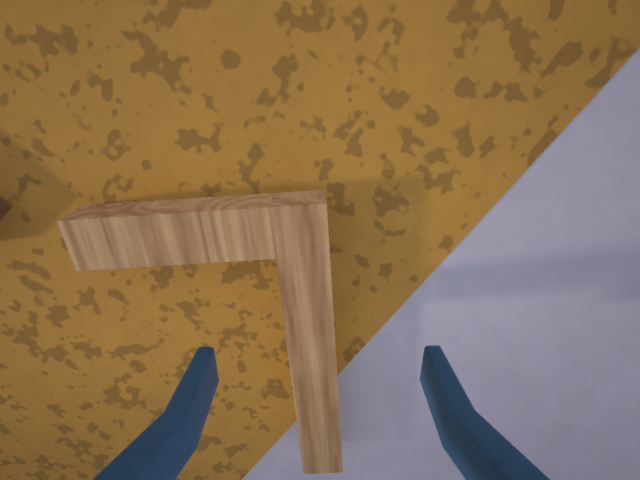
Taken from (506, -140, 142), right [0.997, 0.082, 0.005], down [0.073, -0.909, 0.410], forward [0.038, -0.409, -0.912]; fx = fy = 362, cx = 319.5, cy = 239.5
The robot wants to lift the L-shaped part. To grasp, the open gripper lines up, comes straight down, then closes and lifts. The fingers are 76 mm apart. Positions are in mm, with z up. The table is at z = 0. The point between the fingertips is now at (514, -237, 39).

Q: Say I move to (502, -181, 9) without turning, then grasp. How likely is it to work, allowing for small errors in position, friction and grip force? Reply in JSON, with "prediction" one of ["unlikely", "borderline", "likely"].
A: {"prediction": "unlikely"}

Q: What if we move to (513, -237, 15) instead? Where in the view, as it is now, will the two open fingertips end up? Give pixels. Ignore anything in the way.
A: (230, 324) and (406, 323)

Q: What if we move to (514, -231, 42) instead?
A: (214, 359) and (427, 358)
